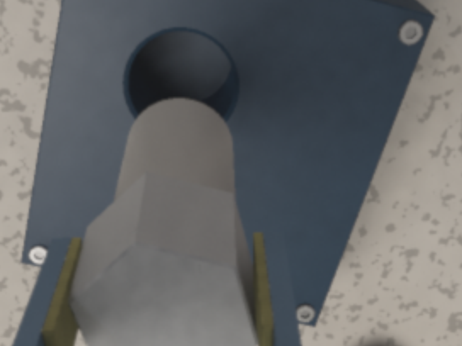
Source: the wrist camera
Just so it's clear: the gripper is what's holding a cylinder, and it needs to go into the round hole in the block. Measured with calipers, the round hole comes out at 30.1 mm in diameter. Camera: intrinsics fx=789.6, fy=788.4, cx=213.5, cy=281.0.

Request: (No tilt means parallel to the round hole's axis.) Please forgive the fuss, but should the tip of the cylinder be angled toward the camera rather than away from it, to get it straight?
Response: No

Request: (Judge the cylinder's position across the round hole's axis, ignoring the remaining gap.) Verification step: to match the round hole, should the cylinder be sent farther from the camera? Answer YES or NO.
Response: NO

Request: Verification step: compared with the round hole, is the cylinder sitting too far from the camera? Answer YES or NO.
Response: YES

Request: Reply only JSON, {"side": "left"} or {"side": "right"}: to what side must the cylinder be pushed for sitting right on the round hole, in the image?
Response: {"side": "left"}
